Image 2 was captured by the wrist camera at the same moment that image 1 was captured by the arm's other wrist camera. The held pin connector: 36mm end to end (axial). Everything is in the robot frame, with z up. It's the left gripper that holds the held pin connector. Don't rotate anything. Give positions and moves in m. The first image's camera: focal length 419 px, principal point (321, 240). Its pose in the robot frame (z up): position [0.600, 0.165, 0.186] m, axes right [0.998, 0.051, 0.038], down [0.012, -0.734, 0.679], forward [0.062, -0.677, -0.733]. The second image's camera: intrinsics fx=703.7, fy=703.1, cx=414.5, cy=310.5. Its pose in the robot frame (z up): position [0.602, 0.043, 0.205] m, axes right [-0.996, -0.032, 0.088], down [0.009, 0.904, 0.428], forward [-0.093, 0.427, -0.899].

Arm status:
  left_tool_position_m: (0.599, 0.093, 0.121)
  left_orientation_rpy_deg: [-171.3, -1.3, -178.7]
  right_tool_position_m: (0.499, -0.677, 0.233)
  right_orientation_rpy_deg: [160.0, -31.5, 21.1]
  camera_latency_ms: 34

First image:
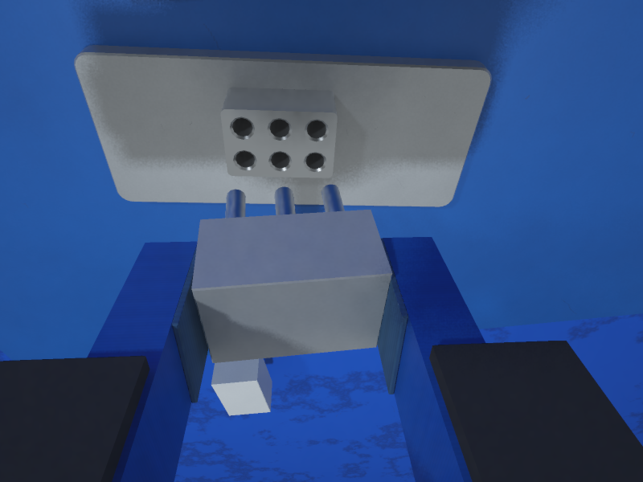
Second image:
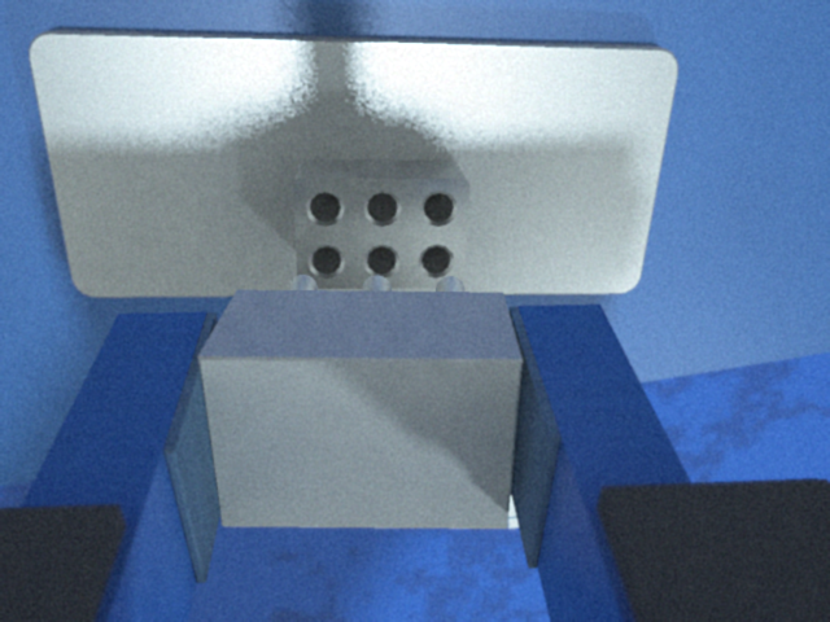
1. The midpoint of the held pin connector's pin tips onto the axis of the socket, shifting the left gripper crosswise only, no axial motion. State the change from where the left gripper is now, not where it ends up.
(-0.003, -0.002, 0.000)
